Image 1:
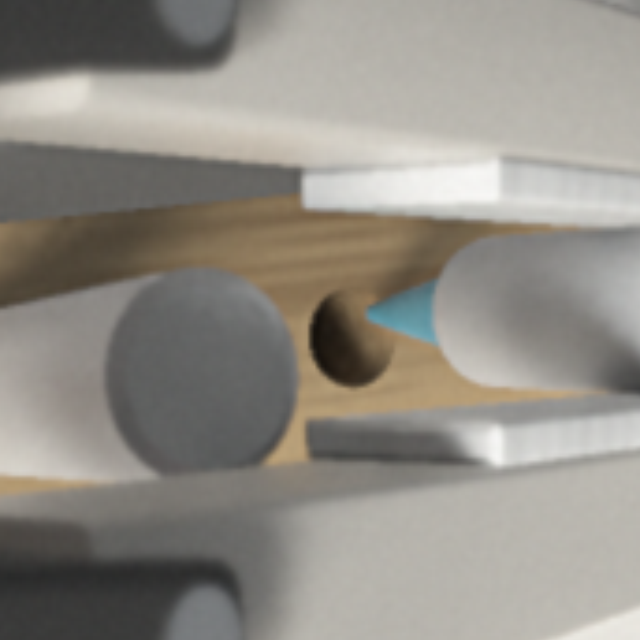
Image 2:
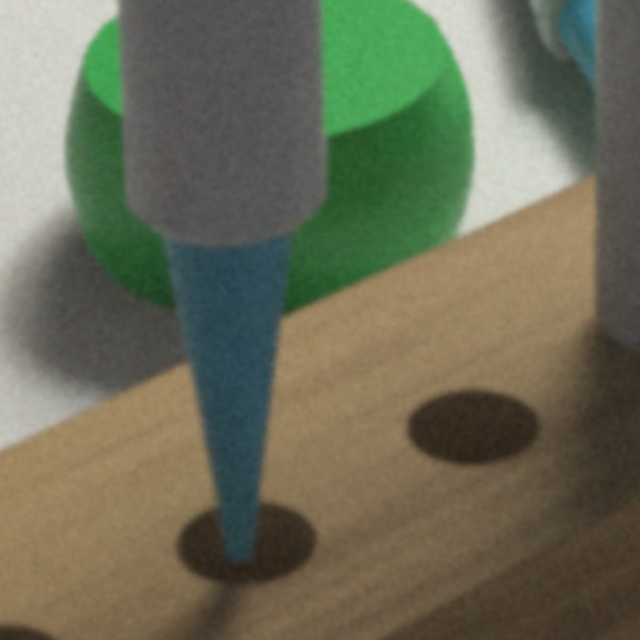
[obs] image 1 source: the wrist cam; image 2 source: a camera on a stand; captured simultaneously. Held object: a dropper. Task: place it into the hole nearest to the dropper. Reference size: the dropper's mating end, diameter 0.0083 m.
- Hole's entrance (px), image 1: (352, 337)
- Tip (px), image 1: (373, 313)
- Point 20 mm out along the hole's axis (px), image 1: (454, 327)
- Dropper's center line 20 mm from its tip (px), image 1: (467, 312)
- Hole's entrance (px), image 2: (246, 542)
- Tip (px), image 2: (239, 554)
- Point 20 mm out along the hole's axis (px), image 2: (230, 279)
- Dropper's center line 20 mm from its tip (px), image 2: (229, 276)
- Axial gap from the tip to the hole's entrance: 1 mm
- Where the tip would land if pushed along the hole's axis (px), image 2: (240, 568)
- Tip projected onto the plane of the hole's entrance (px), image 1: (368, 313)
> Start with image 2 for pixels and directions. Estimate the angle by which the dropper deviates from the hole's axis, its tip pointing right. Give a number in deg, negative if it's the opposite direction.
-1
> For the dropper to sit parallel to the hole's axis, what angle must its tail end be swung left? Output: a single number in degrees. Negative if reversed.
1
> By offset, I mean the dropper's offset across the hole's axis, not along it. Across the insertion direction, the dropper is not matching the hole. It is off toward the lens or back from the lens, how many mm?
Toward the lens, 3 mm.
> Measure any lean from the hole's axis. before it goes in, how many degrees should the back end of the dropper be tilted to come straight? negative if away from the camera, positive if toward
+4°
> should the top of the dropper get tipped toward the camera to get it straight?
yes
